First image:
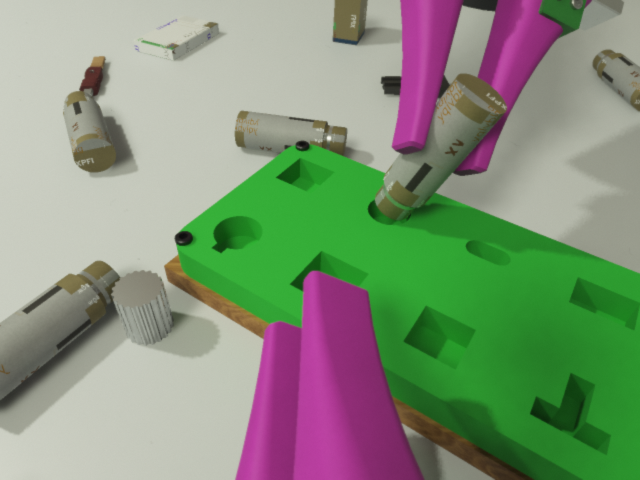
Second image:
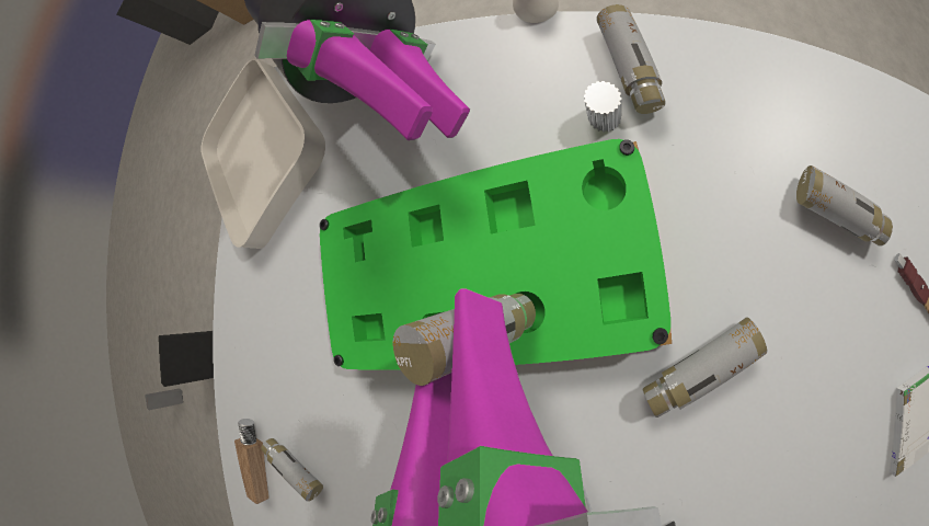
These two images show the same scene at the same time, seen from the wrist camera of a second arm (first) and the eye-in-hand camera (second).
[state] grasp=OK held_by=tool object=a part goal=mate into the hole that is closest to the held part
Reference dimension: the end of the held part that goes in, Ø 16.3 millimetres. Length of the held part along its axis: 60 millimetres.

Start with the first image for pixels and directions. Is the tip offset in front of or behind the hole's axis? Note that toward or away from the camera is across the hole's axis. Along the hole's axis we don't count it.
in front

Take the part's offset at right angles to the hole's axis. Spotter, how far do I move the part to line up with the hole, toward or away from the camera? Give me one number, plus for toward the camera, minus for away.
-1 mm

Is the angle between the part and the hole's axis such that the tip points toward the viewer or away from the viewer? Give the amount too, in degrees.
away, 1.4°

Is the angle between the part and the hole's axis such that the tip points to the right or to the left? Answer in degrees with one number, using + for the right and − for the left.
-22.7

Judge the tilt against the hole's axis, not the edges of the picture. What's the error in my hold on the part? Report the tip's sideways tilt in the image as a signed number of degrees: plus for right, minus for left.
-22.7°
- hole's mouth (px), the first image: (389, 210)
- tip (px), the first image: (391, 205)
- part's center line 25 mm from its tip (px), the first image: (424, 164)
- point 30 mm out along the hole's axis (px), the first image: (399, 151)
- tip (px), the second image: (520, 311)
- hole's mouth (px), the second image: (524, 312)
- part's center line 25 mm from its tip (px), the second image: (483, 327)
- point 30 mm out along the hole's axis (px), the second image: (504, 320)
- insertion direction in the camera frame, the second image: [0.39, 0.04, 0.92]
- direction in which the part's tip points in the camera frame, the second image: [0.68, -0.14, 0.72]
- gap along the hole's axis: 4 mm
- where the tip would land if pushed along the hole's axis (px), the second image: (522, 310)
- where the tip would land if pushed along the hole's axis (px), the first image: (390, 212)

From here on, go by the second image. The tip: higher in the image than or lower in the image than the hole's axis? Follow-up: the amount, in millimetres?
higher, 1 mm
